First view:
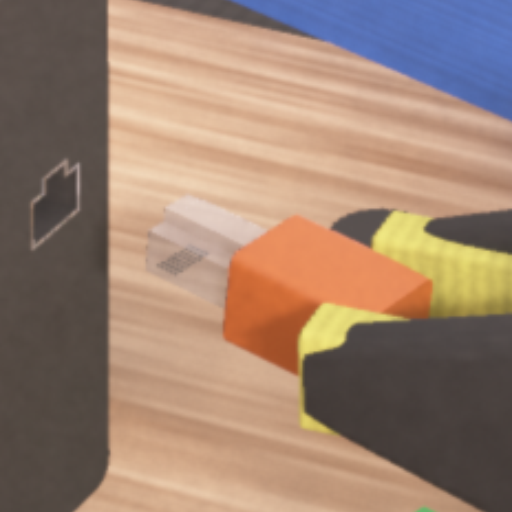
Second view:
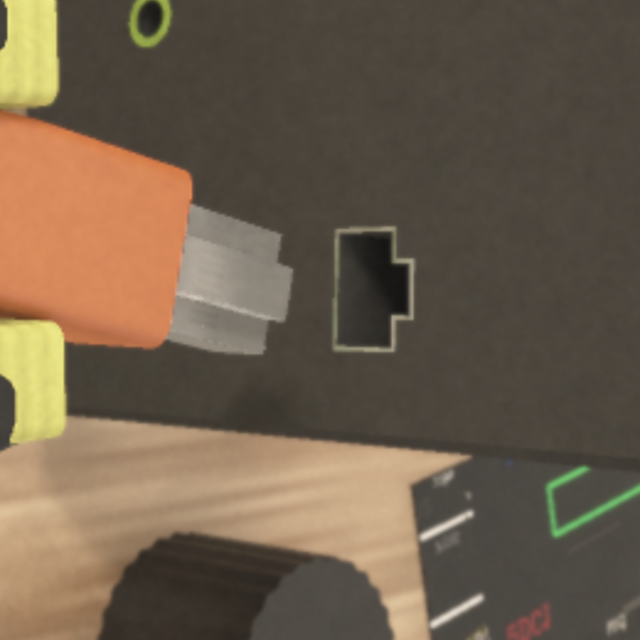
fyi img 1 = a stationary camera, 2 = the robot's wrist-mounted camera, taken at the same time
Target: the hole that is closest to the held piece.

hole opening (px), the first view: (55, 206)
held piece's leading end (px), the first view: (172, 233)
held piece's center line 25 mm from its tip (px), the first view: (318, 304)
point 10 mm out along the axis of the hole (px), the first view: (117, 224)
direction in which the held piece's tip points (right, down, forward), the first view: [-0.82, -0.38, 0.43]
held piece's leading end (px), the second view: (249, 294)
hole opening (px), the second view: (364, 289)
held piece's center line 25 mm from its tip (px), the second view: (44, 234)
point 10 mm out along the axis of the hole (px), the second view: (301, 284)
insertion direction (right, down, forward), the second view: [0.77, 0.09, 0.63]
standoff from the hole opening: 18 mm
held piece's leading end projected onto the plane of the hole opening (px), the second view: (365, 302)
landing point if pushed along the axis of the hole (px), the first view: (60, 200)

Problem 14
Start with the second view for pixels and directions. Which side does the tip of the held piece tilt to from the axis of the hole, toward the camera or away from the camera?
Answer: toward

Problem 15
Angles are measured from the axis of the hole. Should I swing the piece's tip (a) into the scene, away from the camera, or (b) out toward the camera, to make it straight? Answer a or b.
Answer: a

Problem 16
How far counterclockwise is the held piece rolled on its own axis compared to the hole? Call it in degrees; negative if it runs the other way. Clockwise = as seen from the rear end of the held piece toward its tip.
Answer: -1

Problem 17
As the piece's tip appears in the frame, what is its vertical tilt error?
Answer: Tip tilted down

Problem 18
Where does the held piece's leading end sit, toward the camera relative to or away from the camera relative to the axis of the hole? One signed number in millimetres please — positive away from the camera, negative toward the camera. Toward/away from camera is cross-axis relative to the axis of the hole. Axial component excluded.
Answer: 0

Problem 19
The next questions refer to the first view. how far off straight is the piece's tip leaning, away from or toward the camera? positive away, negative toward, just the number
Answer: +5°

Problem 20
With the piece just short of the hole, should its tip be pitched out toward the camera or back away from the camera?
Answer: Out toward the camera

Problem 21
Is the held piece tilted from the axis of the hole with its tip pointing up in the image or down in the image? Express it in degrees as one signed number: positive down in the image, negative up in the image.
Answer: -8

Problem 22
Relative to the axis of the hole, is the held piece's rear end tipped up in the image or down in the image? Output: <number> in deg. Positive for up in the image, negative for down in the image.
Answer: -8
